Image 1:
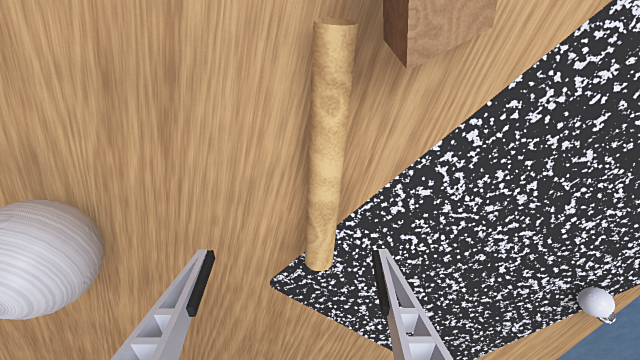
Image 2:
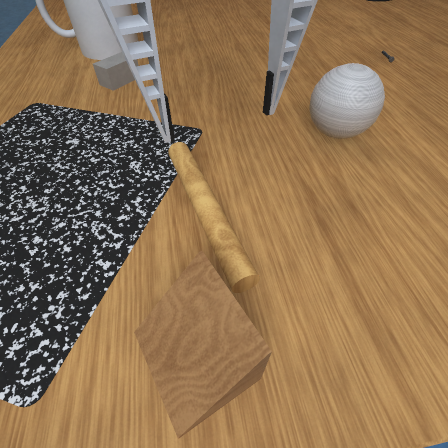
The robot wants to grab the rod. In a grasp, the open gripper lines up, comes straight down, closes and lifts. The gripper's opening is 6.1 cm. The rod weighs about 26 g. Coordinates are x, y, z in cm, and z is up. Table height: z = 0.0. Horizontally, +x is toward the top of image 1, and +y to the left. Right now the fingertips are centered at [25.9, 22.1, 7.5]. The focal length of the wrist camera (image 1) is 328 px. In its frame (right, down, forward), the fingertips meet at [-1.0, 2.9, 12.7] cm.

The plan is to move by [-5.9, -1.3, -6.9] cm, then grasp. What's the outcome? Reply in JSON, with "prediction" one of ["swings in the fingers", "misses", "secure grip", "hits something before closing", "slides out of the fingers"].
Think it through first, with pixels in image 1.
Open fingertips: [277, 237] and [369, 237]
Their height above the table: 0.6 cm
Way in: clear.
The fingers overlap it by 1.4 cm from their tips.
Width at the pads: 1.8 cm
Once gripped, the pads press on it head-on.
Weight: about 26 g
Center of mass: [325, 168], 5.7 cm horizontally from the middle of where it's gripped
The pads can hold that.
Answer: {"prediction": "secure grip"}

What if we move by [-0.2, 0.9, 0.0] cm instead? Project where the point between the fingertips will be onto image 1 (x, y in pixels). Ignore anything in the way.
[269, 256]

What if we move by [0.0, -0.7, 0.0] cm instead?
[311, 253]
